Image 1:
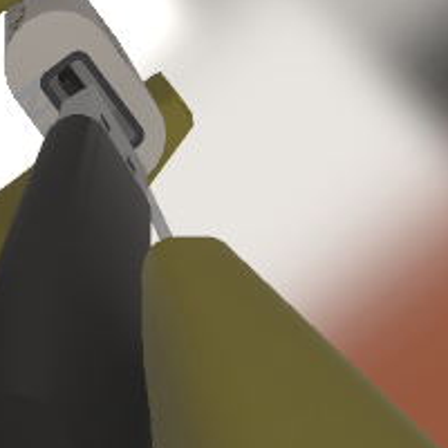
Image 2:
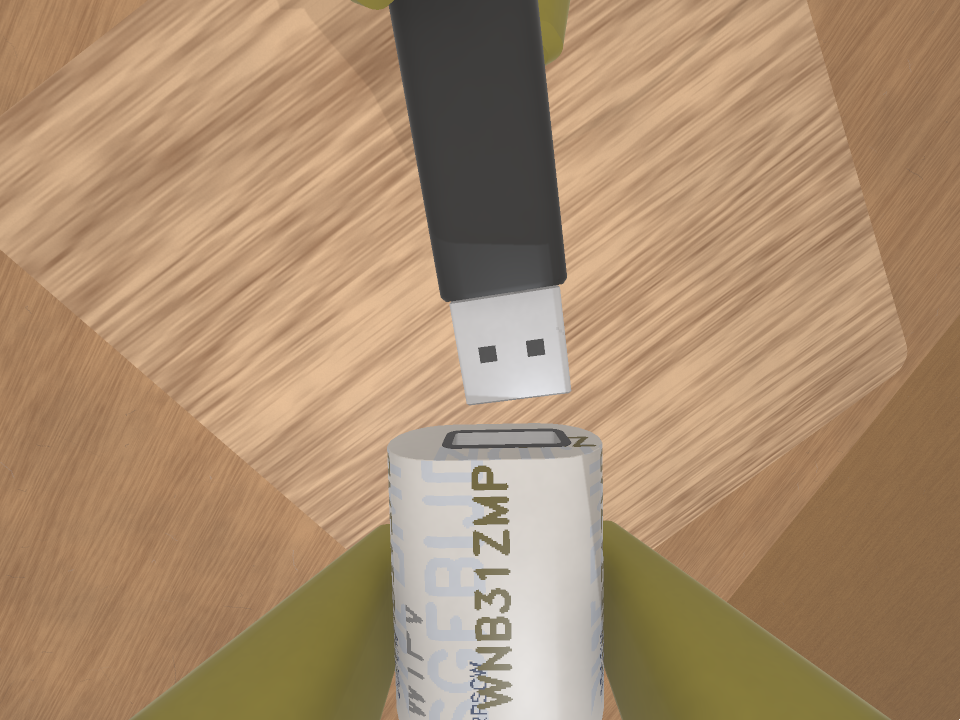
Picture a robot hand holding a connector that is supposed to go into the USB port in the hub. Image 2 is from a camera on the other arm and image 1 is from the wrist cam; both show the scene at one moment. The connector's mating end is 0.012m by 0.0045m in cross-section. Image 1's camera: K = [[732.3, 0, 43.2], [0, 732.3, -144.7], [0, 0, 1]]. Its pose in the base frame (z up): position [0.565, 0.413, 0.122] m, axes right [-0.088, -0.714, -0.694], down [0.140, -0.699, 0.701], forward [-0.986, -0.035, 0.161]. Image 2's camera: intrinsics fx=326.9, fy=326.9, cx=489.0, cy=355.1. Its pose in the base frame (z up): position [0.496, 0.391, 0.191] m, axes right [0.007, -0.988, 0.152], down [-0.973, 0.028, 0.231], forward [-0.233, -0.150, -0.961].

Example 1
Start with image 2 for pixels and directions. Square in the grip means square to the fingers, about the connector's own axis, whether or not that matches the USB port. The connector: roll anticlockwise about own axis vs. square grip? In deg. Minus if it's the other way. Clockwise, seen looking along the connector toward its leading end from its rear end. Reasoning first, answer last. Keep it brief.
Across its leading end, its midline runs from (469, 400) to (568, 387)
Square in the fingers, that would run from (478, 391) to (565, 396)
So it's rolled about 31° anticlockwise
Answer: 31
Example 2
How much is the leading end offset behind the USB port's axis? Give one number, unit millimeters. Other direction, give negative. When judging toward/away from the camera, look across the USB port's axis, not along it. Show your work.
Image 2: leading end at (518, 393), USB port at (505, 437)
Image 1: leading end at (104, 135), USB port at (92, 109)
Let g be the gap along the axis, d the offset away from image 2's camera, and s the offset to the right in image 2
s ≈ 1.6 mm
In image 2 it looks 5.1 mm out along the axis: 0.96 g + 0.29 d - 0.01 s = 5.1
In image 1 it looks 0.4 mm across the axis (right is positive): 0.96 d + 0.27 s = 0.4
Solving: g = 5.3 mm, d = 0.0 mm
Answer: 0.0
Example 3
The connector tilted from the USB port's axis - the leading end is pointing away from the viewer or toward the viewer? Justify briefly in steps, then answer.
If it were straight, the connector would be seen about 81° from end-on
It's seen about 72° from end-on
Its rear end leans 81 - 72 = 9° toward the viewer, so its leading end points away from the viewer
Answer: away
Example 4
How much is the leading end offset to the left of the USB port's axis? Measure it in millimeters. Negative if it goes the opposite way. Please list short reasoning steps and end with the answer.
Leading end at (518, 393), USB port at (505, 437)
Gap along the axis ≈ 5.3 mm
Pushed straight in, it lands at (518, 438)
Its miss has a component of 13.2 px to the right
Scale that way ≈ 8.3 px/mm
Offset = 13.2 / 8.3 = 1.6 mm
Answer: -1.6
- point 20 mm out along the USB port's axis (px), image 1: (115, 178)
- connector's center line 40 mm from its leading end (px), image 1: (66, 355)
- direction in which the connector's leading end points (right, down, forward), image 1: [0.14, 0.02, 0.99]
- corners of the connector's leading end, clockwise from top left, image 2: (471, 394), (565, 382), (572, 393), (466, 406)
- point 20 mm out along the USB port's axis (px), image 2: (502, 270)
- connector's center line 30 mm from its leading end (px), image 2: (478, 117)
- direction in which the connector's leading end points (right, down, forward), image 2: [0.15, 0.97, 0.18]
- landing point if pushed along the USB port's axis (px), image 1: (99, 119)
